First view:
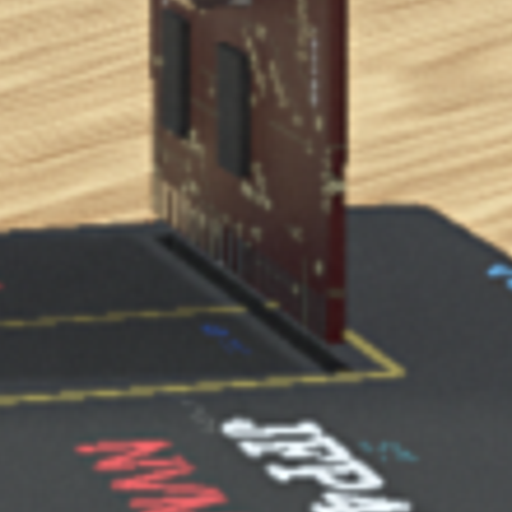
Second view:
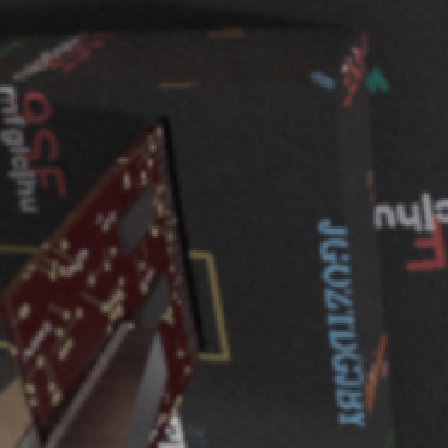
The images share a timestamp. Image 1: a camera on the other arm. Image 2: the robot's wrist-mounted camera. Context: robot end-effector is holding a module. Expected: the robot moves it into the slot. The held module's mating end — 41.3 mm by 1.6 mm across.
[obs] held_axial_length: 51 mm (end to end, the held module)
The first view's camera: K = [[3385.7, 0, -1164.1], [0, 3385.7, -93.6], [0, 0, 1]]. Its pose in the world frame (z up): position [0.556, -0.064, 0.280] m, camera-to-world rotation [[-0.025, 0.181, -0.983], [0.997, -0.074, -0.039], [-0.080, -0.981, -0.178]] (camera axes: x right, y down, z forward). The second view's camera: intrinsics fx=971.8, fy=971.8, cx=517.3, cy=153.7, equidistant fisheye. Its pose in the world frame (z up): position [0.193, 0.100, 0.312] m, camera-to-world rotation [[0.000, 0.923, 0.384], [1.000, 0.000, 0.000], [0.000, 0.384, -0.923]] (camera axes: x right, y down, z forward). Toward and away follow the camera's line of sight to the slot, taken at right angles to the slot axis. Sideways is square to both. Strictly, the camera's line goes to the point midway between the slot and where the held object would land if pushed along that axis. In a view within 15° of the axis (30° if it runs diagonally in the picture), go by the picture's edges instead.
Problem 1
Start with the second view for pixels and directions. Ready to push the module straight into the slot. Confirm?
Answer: Yes. It's lined up and straight, so slide it straight in.
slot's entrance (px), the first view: [245, 298]
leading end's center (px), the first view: [242, 274]
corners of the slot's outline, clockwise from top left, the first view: [148, 235], [172, 233], [355, 372], [327, 373]
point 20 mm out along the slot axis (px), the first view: [243, 81]
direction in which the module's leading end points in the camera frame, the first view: [0.08, 0.98, 0.18]
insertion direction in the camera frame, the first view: [0.08, 0.98, 0.18]
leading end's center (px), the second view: [175, 247]
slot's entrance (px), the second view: [181, 241]
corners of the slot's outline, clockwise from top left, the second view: [155, 116], [169, 115], [207, 351], [194, 351]
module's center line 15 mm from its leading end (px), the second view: [144, 296]
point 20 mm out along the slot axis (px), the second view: [139, 306]
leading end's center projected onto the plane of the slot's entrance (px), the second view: [179, 240]
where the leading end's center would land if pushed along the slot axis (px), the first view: [242, 299]
